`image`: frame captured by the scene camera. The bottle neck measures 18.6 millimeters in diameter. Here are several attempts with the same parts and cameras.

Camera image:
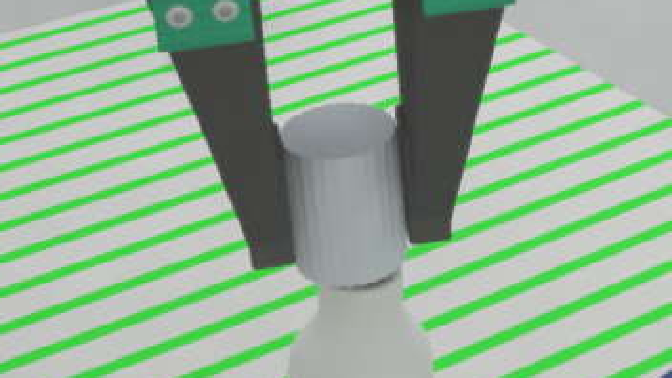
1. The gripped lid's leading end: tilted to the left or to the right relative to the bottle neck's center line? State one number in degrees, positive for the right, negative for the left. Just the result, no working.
4

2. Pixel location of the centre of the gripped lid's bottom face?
(351, 255)

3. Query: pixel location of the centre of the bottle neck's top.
(359, 268)

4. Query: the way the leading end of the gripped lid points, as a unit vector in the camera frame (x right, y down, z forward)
[0.05, 0.88, 0.46]

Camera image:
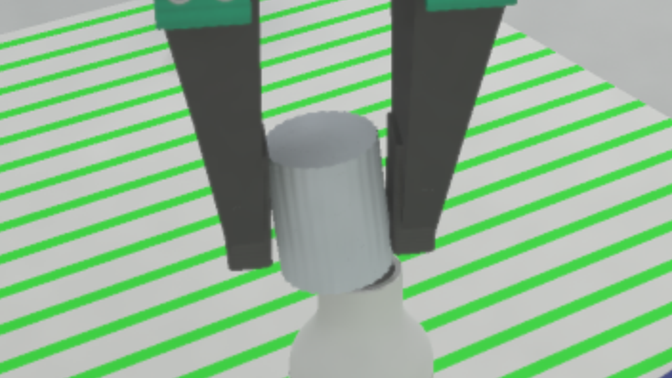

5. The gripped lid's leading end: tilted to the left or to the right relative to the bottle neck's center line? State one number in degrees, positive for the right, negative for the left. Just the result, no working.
5

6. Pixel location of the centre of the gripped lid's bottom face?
(337, 262)

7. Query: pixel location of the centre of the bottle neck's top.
(359, 268)

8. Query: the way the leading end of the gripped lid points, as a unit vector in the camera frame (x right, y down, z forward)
[0.07, 0.88, 0.47]

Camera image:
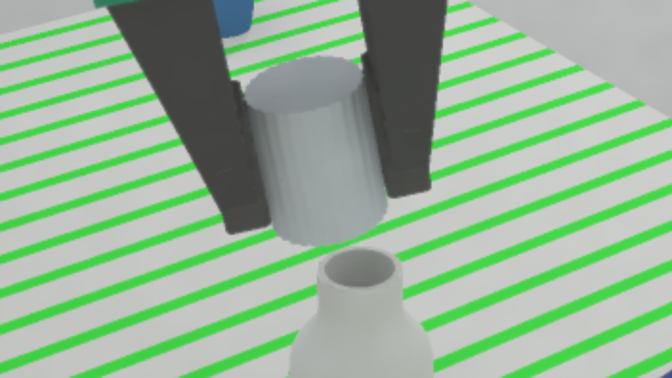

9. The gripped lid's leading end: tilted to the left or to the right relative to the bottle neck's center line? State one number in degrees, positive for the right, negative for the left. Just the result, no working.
9

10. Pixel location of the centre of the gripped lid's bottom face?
(330, 214)

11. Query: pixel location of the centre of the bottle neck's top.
(359, 268)

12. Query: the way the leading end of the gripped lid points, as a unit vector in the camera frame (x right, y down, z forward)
[0.13, 0.88, 0.47]

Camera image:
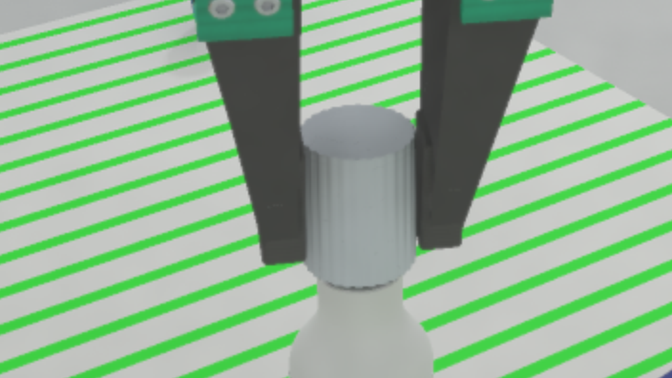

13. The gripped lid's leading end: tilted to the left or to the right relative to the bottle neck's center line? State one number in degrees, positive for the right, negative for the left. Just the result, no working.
0

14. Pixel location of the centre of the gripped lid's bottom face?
(359, 256)

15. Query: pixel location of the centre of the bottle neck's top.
(359, 268)

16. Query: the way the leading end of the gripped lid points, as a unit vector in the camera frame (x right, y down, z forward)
[-0.02, 0.89, 0.45]

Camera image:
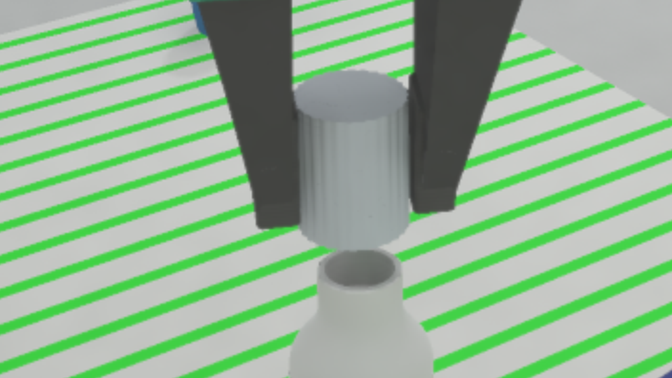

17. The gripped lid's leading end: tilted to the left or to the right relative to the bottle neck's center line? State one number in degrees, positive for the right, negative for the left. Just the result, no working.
0

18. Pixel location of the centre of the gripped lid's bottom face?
(353, 221)

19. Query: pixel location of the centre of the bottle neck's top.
(359, 268)

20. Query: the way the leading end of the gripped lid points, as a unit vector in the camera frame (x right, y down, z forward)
[-0.02, 0.89, 0.46]

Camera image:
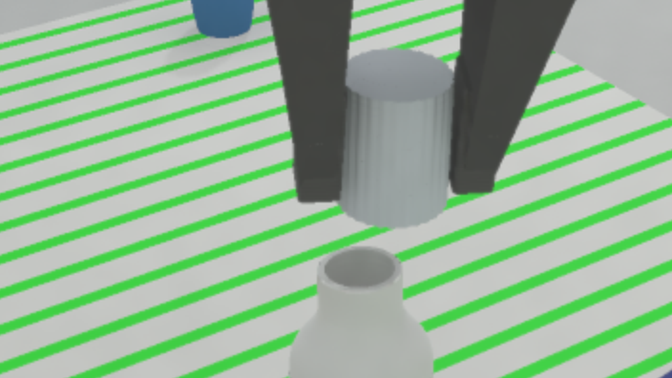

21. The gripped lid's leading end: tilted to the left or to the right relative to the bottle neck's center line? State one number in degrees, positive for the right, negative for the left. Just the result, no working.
-2

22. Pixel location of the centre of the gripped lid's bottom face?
(391, 198)

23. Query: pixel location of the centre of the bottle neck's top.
(359, 268)

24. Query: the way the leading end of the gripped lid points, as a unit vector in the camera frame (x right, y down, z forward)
[-0.07, 0.88, 0.47]

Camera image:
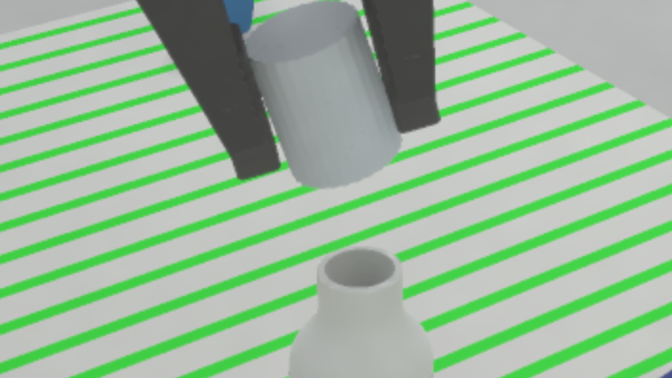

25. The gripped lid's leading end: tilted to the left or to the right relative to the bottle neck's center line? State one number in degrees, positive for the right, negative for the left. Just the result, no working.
16

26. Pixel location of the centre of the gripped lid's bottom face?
(347, 154)

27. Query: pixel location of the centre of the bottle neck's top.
(359, 268)

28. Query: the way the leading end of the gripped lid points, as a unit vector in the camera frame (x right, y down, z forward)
[0.26, 0.83, 0.49]

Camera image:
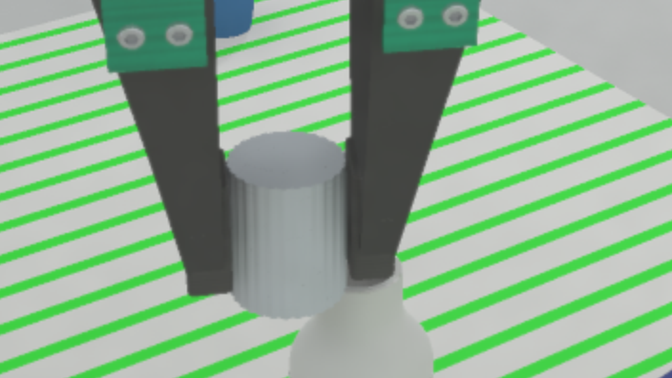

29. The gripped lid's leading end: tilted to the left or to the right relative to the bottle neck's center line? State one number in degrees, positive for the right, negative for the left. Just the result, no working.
-1

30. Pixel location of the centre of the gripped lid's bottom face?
(288, 286)

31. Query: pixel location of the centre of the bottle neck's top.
(359, 268)

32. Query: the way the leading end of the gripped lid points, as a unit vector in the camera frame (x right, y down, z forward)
[-0.05, 0.89, 0.45]
